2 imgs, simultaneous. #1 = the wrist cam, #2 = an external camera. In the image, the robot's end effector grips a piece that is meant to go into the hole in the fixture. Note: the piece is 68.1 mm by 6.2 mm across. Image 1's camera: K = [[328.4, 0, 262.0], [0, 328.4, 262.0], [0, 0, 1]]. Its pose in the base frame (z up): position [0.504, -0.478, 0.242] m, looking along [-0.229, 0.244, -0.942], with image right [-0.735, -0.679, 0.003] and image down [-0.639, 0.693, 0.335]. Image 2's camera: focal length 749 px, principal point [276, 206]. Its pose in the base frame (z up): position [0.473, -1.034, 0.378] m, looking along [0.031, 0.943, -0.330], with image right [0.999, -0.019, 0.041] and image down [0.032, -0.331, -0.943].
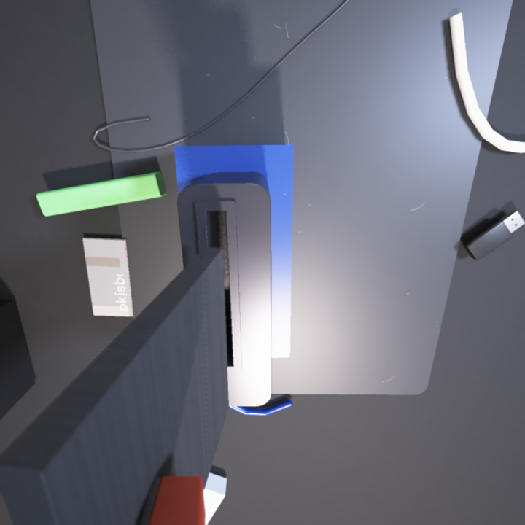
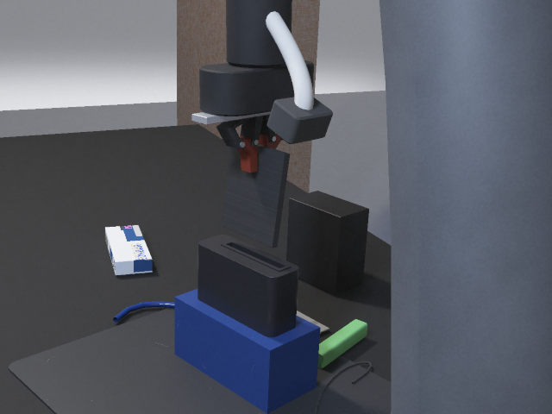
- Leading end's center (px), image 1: [218, 334]
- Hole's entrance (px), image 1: [220, 295]
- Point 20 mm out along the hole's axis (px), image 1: [214, 319]
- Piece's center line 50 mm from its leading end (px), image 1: [164, 449]
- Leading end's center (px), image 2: [248, 236]
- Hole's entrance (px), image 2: [254, 254]
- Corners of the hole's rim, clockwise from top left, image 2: [225, 244], [232, 242], [285, 265], [279, 268]
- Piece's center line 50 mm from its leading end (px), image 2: [255, 181]
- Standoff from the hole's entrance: 1.5 cm
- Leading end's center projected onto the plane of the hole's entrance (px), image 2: [247, 251]
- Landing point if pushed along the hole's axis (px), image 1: [222, 314]
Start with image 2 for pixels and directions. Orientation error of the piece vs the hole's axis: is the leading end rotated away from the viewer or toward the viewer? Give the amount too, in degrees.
Toward, 5°
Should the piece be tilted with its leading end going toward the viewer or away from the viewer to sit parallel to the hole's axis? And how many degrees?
Away, 5°
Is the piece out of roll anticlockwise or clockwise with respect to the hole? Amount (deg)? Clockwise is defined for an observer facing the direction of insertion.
Clockwise, 1°
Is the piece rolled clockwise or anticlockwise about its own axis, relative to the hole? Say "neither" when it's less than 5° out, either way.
neither
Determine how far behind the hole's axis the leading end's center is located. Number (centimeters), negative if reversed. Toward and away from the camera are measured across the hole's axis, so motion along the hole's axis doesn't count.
+0.6
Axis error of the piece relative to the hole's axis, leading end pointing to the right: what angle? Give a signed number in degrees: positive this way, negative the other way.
-5
